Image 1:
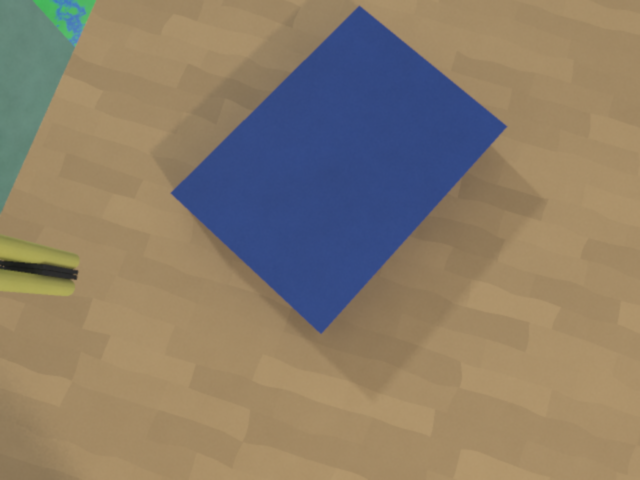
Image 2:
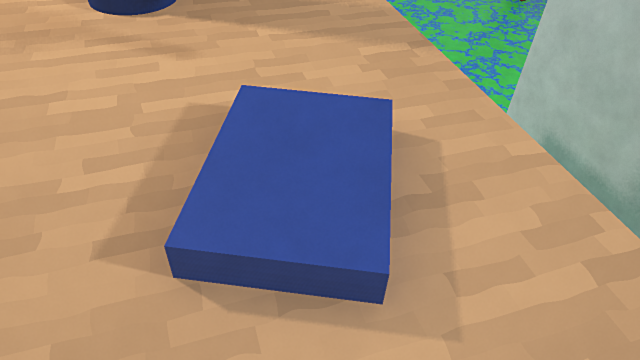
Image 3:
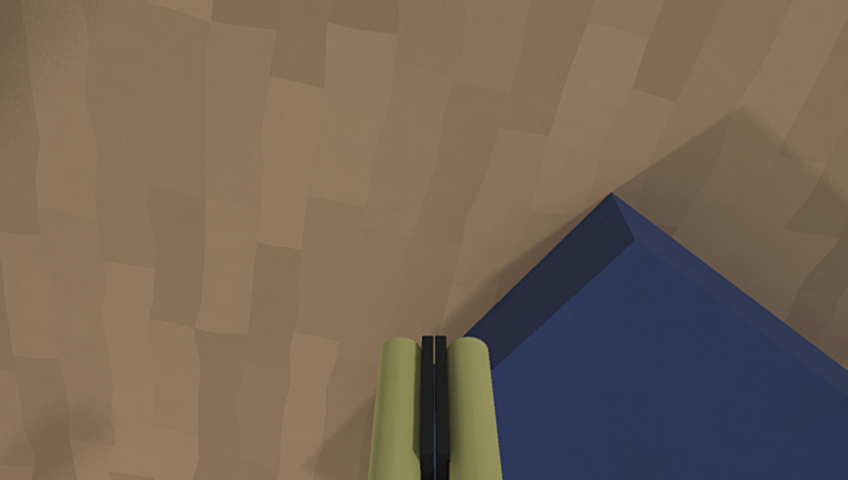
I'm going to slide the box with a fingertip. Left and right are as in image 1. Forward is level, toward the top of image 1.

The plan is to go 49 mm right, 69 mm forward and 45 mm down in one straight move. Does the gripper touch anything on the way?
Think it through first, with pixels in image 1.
Path of the gripper's tip: (56, 273) to (225, 140)
Height above the table: 85 mm to 40 mm
Nothing is in the way.
Answer: No
